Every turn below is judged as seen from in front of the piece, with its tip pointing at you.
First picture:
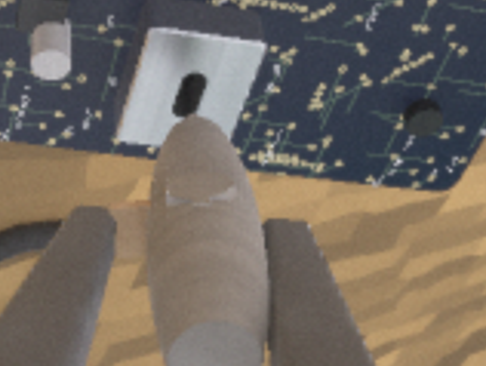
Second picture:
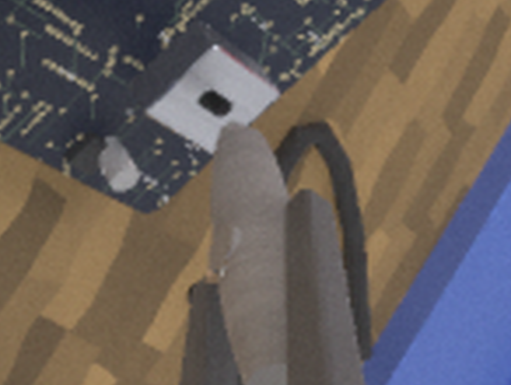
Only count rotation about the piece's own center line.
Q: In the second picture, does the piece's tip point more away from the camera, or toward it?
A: away
